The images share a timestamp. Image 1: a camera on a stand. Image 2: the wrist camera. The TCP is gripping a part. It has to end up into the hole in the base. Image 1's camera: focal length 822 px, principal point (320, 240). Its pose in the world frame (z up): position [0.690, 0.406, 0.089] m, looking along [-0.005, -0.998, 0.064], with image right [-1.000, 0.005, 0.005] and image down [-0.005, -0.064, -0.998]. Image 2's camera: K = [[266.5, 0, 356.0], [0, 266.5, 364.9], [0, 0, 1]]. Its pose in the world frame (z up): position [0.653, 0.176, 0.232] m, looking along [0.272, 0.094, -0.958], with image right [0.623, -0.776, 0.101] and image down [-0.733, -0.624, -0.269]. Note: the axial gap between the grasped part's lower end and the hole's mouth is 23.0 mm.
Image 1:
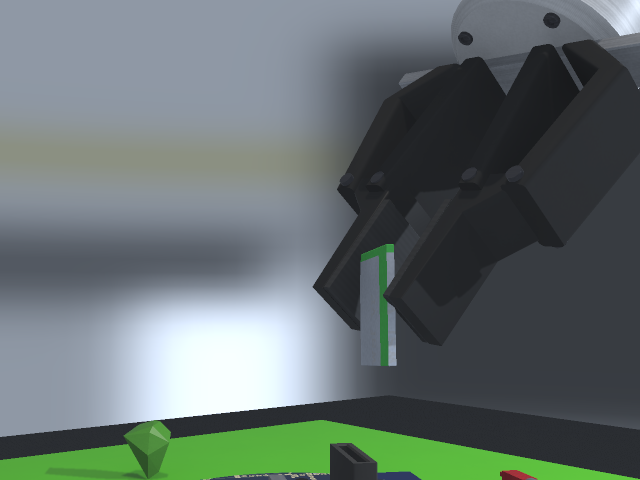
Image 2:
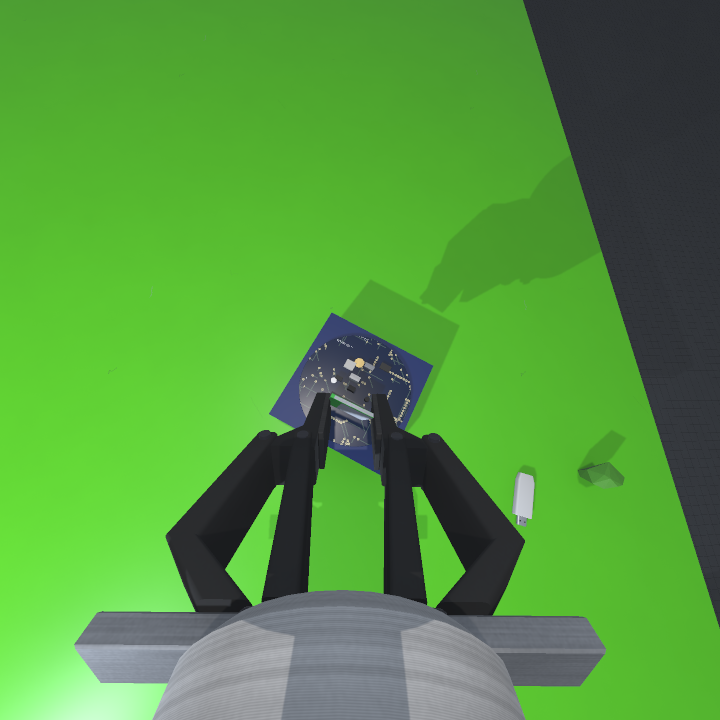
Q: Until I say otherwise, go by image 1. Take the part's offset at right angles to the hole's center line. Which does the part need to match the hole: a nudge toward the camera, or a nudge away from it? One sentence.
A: It needs a nudge toward the camera.
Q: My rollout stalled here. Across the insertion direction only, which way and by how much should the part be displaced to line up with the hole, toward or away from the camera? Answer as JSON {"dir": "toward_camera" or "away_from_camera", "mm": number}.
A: {"dir": "toward_camera", "mm": 2.0}
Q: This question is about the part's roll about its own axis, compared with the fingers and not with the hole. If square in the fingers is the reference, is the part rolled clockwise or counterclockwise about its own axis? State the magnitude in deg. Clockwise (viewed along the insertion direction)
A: clockwise, 24°
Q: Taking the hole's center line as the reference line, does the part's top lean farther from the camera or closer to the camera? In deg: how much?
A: farther, 4°
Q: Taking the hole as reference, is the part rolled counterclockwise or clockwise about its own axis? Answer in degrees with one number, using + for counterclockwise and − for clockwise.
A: 3
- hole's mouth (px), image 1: (352, 452)
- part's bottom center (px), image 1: (377, 365)
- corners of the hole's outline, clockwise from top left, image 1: (337, 444), (346, 444), (368, 461), (359, 461)
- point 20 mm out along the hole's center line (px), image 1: (352, 377)
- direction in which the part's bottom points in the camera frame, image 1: [0.01, 0.99, -0.14]
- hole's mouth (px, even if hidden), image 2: (347, 404)
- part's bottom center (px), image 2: (345, 410)
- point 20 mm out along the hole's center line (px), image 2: (349, 400)
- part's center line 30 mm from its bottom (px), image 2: (352, 406)
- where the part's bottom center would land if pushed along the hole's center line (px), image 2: (342, 413)
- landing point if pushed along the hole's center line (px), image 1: (377, 451)
